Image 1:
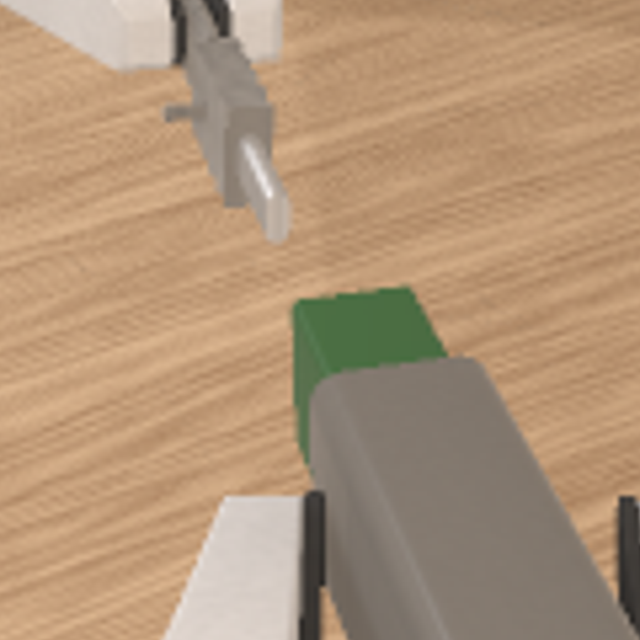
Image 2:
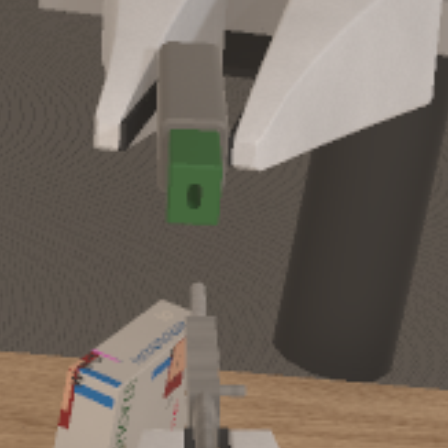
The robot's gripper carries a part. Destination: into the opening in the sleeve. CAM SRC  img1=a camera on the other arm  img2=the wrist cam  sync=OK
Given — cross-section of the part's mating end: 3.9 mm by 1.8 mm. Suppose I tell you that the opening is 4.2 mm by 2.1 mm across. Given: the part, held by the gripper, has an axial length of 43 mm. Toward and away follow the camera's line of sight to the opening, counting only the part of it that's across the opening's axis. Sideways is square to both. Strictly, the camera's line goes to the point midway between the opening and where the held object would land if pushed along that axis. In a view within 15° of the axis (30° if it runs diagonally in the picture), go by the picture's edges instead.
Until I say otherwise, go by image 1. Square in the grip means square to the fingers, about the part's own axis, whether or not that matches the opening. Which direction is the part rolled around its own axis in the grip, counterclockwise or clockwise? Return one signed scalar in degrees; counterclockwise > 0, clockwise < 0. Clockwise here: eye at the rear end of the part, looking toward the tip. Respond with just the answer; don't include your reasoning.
0
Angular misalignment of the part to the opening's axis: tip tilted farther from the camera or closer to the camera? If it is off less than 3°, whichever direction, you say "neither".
neither
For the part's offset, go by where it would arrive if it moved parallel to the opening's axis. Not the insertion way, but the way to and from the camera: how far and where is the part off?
1 mm too far from the camera
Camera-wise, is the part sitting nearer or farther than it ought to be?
farther
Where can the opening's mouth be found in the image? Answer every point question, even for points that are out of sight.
(353, 362)
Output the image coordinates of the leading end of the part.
(277, 218)
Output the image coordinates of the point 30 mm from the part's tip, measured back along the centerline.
(203, 58)
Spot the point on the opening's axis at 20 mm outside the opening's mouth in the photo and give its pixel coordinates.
(286, 221)
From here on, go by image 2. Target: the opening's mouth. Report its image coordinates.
(194, 196)
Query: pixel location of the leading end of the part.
(198, 294)
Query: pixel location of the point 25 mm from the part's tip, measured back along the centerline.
(204, 421)
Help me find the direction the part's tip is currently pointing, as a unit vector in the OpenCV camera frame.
[0.00, -0.31, 0.95]
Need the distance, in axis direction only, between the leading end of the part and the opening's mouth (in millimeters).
23 mm
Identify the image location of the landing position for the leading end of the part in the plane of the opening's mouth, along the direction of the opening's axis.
(193, 204)
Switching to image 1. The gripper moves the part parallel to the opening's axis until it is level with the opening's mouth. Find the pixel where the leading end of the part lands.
(353, 381)
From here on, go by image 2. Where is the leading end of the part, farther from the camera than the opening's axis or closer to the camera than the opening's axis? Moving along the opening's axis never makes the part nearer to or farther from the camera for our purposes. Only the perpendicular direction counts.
farther
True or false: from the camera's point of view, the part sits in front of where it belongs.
False
